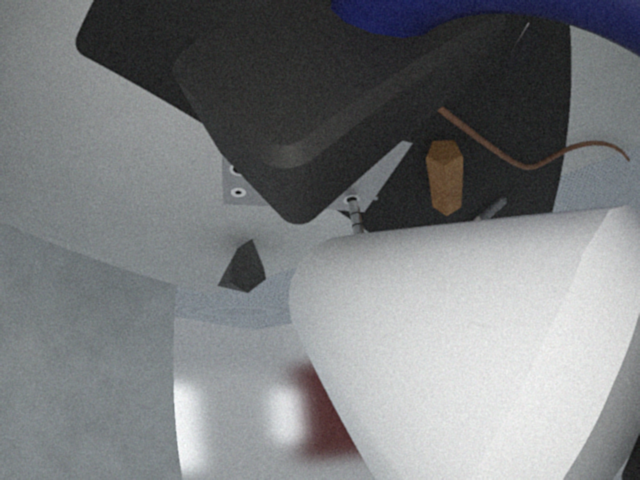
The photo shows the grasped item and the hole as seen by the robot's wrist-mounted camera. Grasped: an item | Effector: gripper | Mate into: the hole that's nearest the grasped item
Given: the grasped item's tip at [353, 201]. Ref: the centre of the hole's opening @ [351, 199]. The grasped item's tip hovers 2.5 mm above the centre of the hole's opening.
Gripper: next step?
Move the item 0.6 mm to the left and 1.2 mm away from the viewer. Then slide it straight in.
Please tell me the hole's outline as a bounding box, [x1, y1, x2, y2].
[346, 196, 357, 202]
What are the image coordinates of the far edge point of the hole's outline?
[352, 202]
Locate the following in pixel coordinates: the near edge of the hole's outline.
[351, 196]
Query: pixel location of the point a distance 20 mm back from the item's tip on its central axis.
[358, 231]
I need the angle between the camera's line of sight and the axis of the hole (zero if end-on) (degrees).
57°
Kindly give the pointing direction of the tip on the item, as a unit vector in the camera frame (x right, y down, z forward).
[-0.09, -0.90, 0.43]
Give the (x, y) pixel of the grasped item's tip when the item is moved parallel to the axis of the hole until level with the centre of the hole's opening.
[352, 198]
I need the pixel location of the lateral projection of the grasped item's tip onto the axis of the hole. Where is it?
[352, 203]
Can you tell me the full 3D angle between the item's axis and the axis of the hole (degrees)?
0°
